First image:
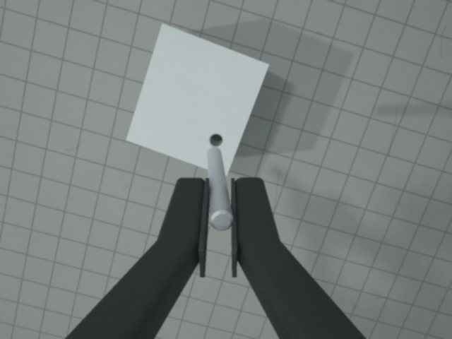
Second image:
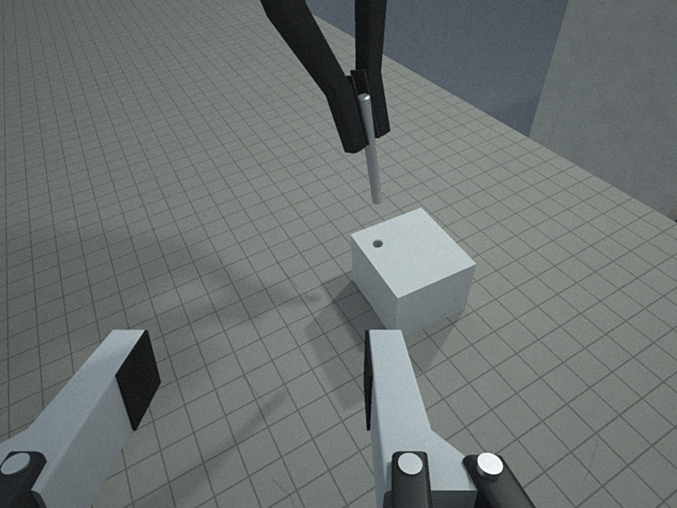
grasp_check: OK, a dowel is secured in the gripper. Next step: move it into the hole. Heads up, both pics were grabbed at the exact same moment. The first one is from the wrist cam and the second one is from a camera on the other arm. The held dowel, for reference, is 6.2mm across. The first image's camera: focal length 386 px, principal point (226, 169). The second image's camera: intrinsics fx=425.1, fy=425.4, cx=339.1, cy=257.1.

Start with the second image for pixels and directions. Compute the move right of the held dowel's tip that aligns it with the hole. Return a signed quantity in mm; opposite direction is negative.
0.0
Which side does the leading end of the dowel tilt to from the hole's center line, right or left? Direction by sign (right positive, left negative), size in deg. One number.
6
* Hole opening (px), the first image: (216, 140)
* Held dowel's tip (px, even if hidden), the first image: (214, 153)
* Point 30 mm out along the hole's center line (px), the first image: (214, 151)
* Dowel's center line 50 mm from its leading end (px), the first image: (219, 199)
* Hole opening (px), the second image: (377, 243)
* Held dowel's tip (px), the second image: (377, 202)
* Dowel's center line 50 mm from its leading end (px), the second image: (367, 125)
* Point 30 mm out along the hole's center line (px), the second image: (377, 208)
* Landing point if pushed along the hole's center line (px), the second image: (377, 243)
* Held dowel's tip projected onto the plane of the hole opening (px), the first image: (216, 140)
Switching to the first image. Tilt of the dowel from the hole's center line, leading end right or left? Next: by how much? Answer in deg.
Left, 4 degrees
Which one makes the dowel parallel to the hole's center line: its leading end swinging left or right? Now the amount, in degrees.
Right, 4 degrees
